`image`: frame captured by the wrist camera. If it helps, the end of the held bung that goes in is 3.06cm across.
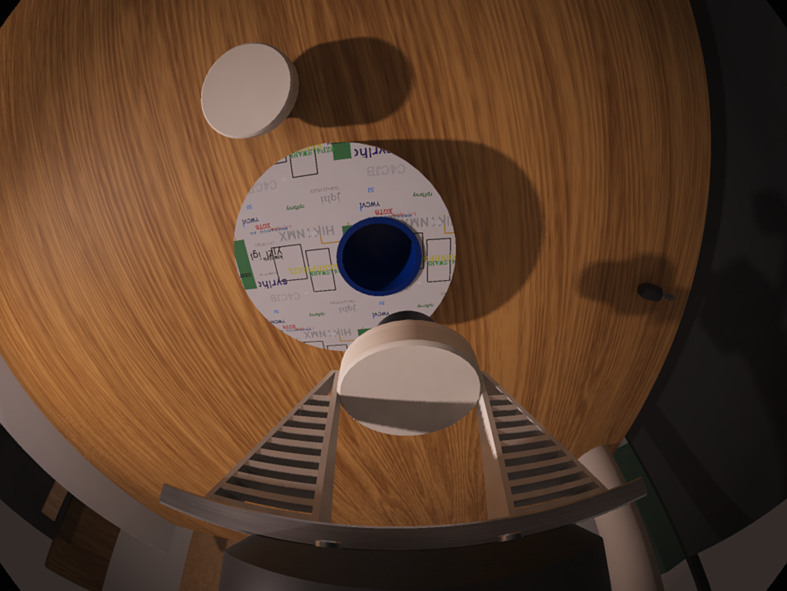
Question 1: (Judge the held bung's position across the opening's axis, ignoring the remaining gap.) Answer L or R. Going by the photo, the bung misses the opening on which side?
R

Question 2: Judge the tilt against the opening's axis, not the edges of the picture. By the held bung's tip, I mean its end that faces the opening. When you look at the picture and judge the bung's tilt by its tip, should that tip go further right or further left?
The tip should go further left.

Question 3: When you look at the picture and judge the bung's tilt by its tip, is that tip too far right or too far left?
The tip is too far right.

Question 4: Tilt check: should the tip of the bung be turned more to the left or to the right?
left

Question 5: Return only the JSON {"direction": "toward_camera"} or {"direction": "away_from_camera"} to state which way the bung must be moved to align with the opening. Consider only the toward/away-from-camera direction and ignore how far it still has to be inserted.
{"direction": "toward_camera"}

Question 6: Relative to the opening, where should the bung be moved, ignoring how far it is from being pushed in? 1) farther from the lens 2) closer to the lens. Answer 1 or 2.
2

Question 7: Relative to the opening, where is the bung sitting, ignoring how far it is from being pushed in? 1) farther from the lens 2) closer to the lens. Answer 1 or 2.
1
